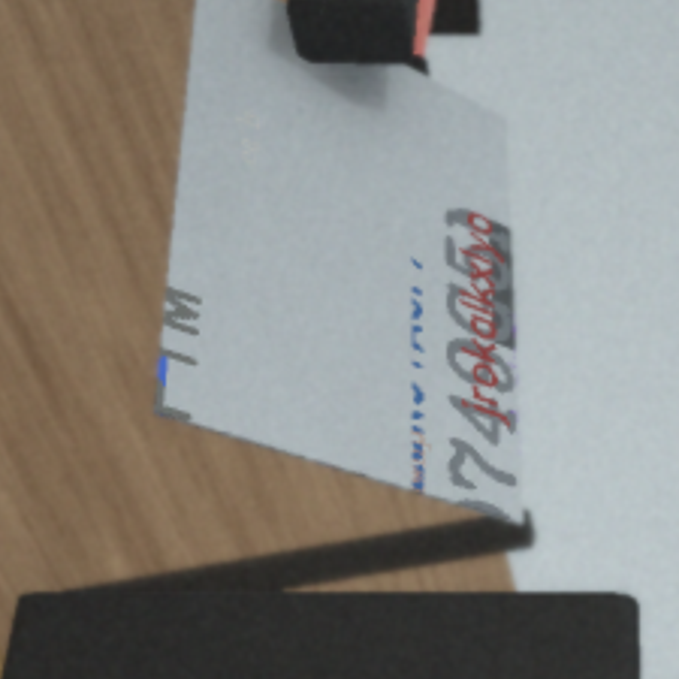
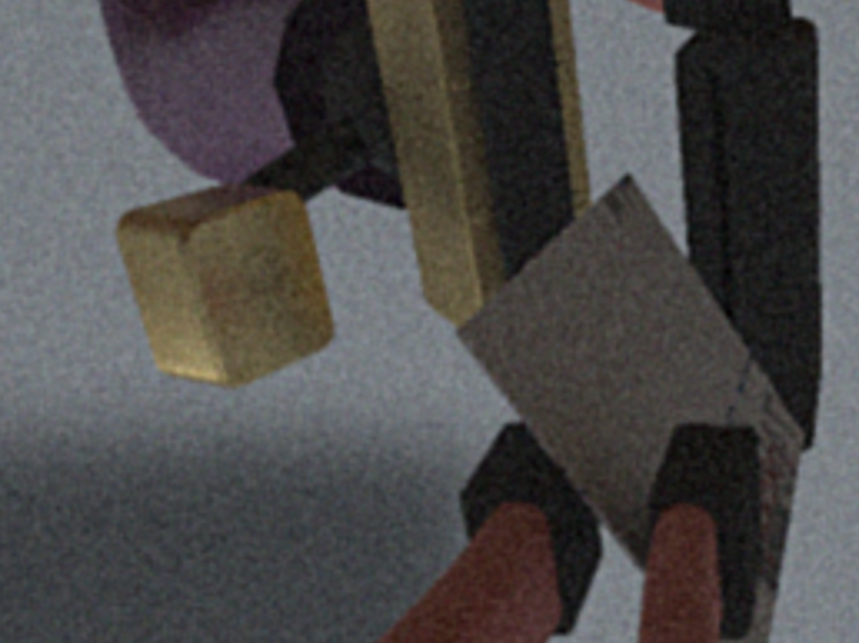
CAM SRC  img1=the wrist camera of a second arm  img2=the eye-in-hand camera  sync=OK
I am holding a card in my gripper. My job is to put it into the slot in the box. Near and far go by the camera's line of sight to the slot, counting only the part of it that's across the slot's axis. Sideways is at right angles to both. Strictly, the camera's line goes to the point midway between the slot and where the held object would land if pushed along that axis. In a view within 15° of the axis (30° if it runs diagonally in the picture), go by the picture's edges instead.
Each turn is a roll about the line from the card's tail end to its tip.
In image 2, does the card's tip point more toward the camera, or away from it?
Away
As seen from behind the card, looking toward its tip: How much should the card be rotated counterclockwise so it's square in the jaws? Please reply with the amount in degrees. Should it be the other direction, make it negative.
-31
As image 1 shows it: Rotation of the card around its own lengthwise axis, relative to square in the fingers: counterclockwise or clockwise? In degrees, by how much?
Clockwise, 31°
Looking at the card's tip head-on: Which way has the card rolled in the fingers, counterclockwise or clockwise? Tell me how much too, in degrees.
Clockwise, 31°
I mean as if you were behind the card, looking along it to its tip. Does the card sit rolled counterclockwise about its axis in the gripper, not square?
Yes
